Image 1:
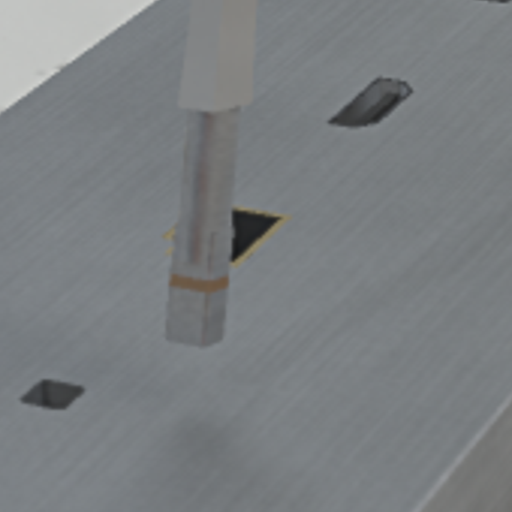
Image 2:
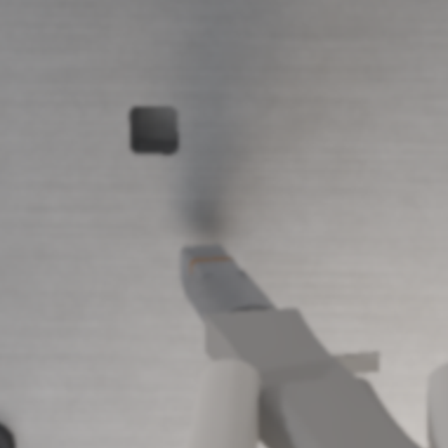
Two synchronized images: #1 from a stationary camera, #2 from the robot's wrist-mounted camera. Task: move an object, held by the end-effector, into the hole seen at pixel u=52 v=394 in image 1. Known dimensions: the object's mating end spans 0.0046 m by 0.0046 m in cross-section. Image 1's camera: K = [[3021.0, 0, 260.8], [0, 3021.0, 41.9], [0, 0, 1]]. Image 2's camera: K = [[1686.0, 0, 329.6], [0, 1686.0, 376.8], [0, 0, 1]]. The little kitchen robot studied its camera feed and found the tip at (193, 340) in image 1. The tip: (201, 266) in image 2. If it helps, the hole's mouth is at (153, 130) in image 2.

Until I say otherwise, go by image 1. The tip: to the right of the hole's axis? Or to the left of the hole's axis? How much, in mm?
14.0 mm right

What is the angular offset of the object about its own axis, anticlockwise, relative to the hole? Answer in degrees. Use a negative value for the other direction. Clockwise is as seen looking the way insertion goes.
0

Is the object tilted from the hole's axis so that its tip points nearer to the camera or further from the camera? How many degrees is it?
14° nearer

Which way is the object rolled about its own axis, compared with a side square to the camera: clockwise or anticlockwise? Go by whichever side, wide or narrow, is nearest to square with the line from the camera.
Clockwise

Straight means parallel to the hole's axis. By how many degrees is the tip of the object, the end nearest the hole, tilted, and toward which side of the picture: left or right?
8° to the left

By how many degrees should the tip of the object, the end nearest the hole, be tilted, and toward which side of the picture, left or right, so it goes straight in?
8° to the right

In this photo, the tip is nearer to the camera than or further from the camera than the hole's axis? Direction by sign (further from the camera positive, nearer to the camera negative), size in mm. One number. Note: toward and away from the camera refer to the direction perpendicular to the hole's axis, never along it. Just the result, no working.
-1.8

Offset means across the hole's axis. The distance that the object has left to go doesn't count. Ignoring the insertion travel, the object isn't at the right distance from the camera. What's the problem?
It's too close to the camera.
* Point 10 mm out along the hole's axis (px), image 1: (47, 303)
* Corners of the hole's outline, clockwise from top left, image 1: (16, 401), (42, 377), (88, 387), (62, 411)
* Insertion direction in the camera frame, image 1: [0.03, 0.93, 0.38]
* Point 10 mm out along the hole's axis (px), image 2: (143, 149)
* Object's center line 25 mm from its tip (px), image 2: (255, 335)
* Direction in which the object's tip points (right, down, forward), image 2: [-0.27, -0.32, 0.91]
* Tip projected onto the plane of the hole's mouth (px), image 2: (206, 251)
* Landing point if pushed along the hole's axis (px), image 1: (196, 395)

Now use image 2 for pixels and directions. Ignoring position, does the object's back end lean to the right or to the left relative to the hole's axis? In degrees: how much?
16° right

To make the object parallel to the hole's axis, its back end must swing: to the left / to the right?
Left
